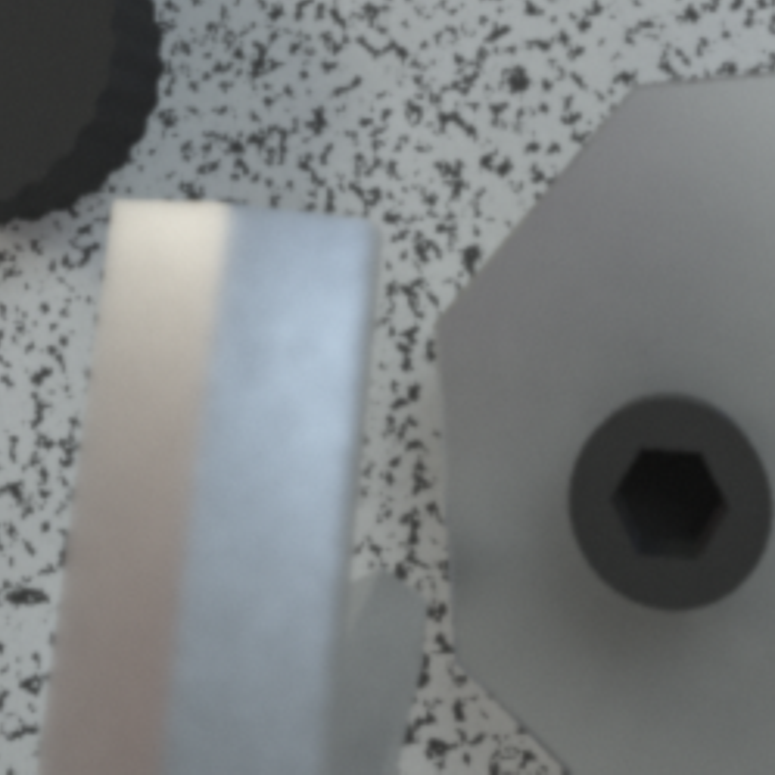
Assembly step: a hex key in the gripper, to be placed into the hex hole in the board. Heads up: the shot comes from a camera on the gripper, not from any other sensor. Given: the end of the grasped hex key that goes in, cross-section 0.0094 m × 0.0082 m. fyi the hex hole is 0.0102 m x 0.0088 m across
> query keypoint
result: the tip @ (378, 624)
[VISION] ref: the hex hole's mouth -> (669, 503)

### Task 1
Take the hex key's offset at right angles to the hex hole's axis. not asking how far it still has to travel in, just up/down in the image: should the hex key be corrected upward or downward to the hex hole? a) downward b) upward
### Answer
b

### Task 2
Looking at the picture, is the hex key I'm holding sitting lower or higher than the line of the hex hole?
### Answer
lower

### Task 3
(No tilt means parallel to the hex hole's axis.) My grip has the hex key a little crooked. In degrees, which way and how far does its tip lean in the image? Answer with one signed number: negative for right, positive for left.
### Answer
7°
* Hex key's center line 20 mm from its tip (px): (354, 681)
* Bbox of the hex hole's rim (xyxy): [612, 447, 726, 560]
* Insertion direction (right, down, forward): [0.16, 0.21, 0.97]
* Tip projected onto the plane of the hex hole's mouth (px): (382, 620)
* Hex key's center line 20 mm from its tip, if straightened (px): (318, 681)
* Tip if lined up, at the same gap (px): (669, 505)
